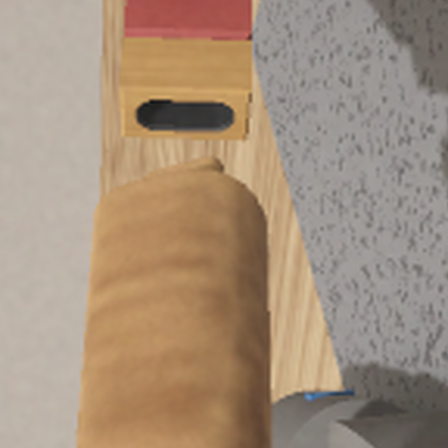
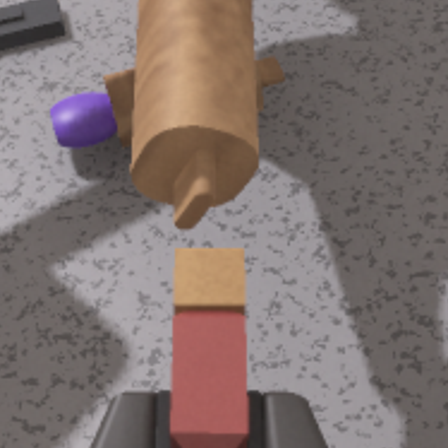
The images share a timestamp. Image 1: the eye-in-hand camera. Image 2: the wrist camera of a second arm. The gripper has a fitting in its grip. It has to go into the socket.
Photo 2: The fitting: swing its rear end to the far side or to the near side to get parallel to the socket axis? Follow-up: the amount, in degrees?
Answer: 0 degrees

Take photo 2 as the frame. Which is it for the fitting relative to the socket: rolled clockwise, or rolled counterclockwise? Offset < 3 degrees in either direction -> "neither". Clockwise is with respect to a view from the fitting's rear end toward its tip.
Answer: Counterclockwise

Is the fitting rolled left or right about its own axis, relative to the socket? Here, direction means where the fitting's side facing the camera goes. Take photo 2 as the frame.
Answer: Right

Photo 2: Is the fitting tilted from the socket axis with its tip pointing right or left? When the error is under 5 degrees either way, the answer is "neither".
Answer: neither
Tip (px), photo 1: [182, 172]
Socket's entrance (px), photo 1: [185, 116]
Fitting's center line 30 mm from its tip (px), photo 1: [175, 413]
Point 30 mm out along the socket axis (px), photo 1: [178, 336]
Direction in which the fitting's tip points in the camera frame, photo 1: [0.03, -0.86, 0.51]
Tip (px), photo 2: [194, 212]
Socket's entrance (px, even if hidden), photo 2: [209, 277]
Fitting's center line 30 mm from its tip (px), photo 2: [194, 47]
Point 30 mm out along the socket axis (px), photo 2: [210, 98]
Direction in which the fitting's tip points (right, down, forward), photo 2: [0.00, 0.88, -0.47]
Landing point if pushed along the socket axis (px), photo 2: [193, 277]
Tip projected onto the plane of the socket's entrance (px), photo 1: [184, 103]
